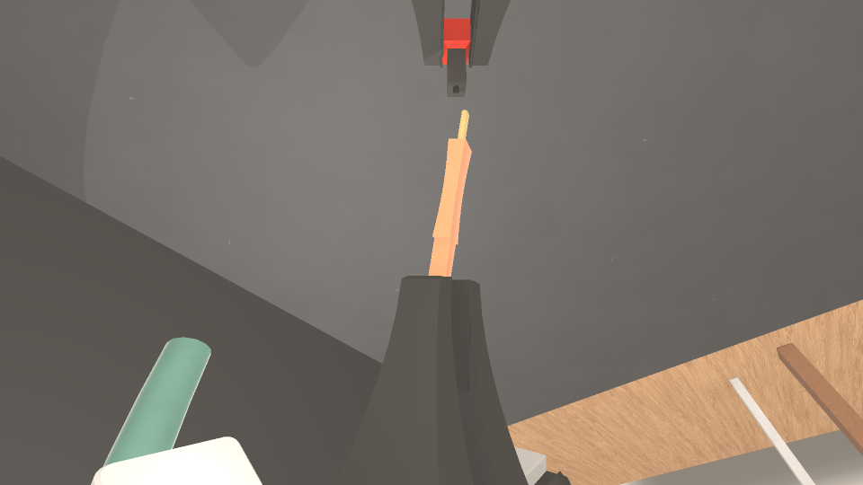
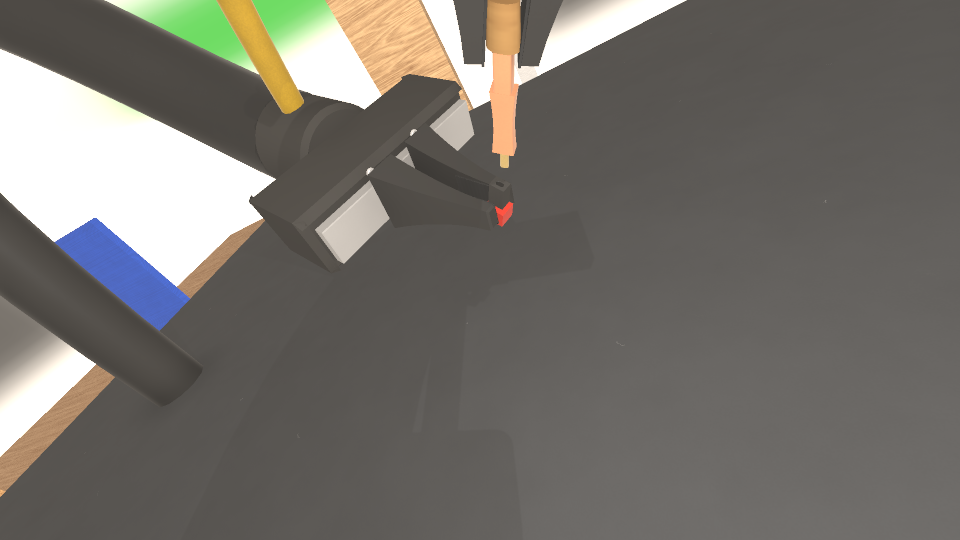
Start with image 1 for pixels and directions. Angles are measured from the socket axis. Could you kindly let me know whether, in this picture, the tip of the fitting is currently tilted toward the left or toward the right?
The tip is tilted toward the right.
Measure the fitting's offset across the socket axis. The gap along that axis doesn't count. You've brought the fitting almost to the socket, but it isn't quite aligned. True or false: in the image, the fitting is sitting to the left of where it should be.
False
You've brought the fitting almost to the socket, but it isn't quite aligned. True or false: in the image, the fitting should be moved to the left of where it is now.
True
